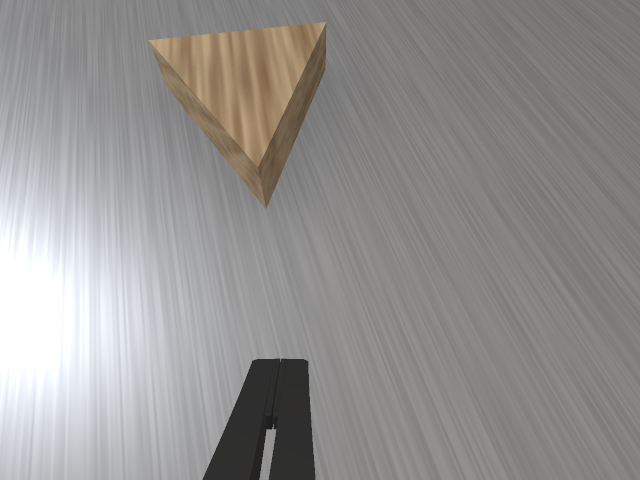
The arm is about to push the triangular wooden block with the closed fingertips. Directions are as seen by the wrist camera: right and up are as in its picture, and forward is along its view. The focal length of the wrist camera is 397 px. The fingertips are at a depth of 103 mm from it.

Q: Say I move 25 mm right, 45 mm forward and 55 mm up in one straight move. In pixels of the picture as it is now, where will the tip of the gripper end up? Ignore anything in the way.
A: [359, 180]

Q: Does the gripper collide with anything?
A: No
